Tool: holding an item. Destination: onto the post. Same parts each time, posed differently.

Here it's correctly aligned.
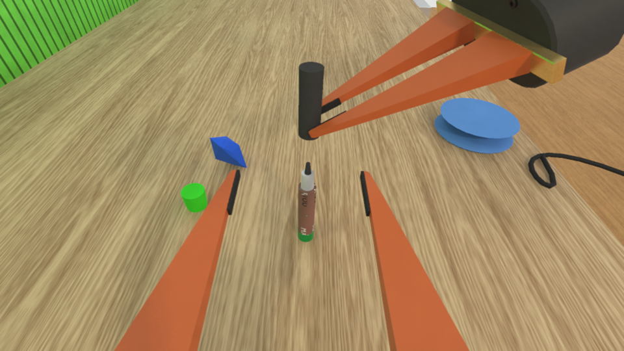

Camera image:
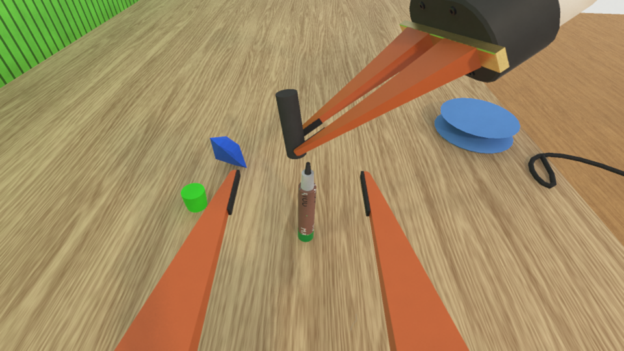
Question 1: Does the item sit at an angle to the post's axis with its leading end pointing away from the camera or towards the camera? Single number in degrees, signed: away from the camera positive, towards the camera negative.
-8
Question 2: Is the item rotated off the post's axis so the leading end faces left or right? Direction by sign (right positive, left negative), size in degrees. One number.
9

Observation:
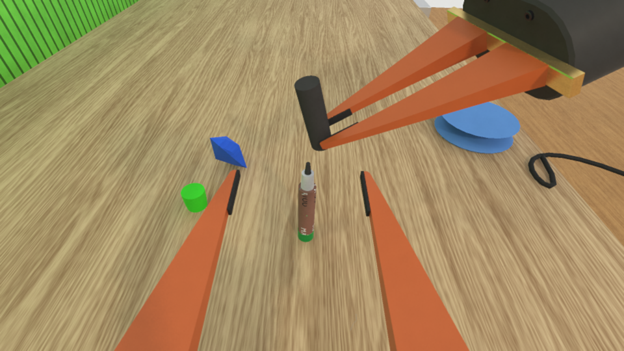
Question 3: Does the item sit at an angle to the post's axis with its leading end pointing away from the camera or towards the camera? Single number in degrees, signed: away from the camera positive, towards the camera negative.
6
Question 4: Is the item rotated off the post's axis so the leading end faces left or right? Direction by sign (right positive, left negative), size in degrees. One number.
14

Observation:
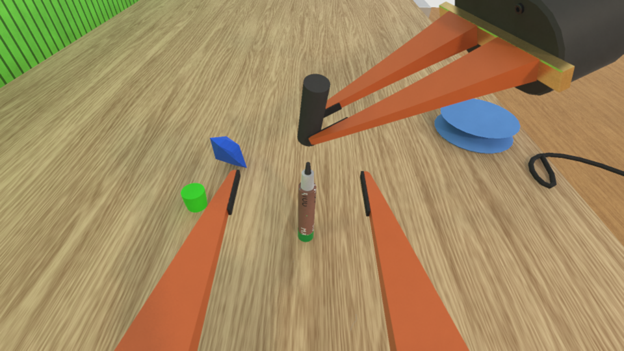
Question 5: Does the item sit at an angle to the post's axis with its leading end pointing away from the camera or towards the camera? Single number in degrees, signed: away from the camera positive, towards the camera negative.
15
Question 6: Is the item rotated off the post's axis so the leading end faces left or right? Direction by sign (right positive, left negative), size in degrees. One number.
-5

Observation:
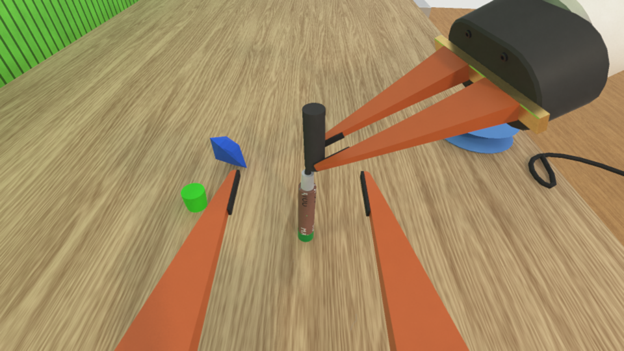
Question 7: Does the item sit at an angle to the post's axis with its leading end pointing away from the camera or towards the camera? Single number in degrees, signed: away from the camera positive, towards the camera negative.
0
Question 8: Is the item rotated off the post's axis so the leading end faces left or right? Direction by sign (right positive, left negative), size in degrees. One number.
3

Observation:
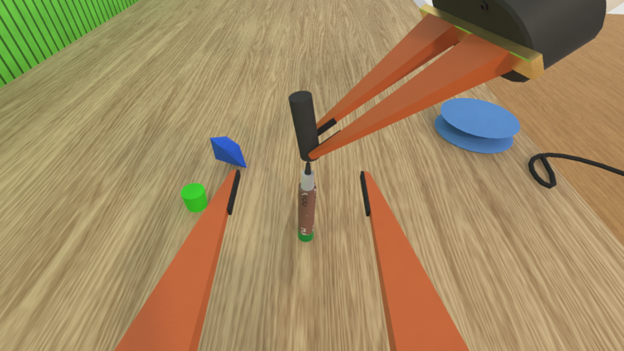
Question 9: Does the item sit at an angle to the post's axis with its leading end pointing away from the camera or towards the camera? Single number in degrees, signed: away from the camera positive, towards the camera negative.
-1
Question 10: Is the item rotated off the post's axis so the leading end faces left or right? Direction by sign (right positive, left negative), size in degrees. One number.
10
